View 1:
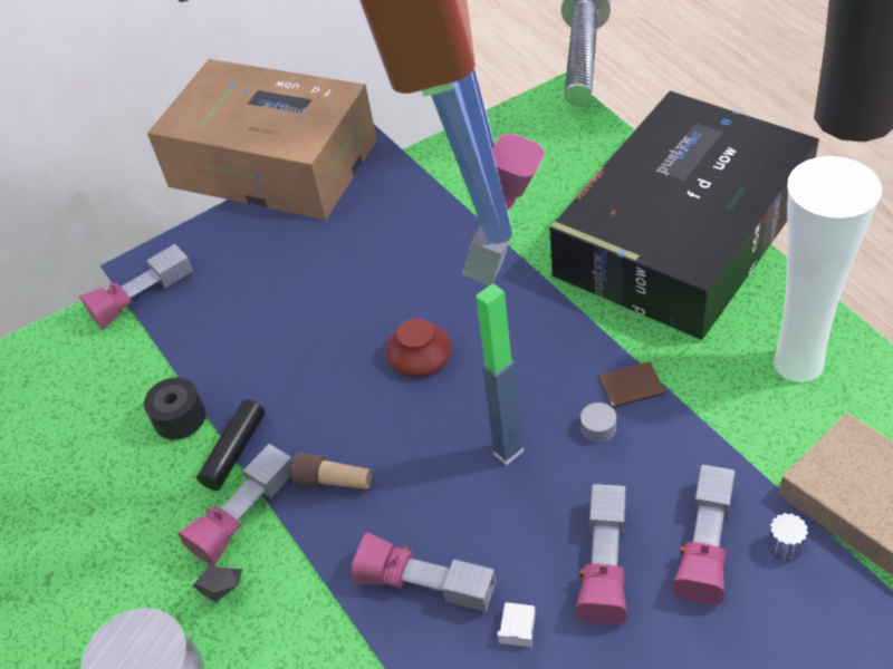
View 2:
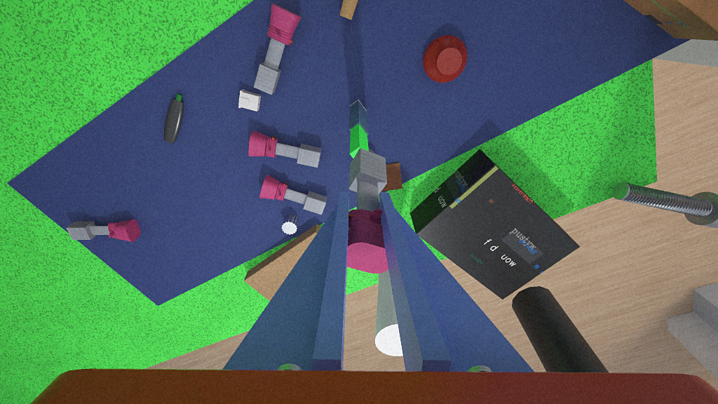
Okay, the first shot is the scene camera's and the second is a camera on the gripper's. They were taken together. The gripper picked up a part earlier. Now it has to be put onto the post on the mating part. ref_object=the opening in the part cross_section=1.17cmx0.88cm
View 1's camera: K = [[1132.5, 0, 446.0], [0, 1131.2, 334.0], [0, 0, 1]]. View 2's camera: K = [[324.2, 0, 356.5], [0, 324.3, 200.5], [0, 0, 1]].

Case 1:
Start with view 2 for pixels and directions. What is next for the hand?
Tilt the part's back end 2° right and 17° closer to the camera, pivoting on its leading end. Turn it 28° clockwise, as seen from its back end. Move the part 4.8 mm left and 1.7 mm farther from the camera. Then slide it straight on.
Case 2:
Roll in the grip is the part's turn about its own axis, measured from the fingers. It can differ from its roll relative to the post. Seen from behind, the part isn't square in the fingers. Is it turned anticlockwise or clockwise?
clockwise
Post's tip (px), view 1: [490, 293]
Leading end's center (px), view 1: [482, 268]
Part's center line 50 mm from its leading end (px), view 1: [506, 190]
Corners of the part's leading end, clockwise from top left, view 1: [474, 251], [502, 263], [491, 286], [462, 274]
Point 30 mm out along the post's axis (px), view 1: [484, 249]
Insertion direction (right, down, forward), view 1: [0.11, 0.65, 0.76]
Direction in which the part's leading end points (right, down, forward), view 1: [-0.18, 0.64, 0.75]
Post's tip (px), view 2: [359, 156]
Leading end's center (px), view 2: [367, 161]
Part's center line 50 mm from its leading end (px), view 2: [368, 224]
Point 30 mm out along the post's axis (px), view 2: [360, 176]
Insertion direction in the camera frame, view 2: [0.00, -0.49, 0.87]
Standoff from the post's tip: 12.7 mm
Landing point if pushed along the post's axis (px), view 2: [366, 153]
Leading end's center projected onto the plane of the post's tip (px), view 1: [484, 287]
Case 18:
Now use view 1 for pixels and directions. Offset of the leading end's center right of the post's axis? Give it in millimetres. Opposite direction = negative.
-2.1
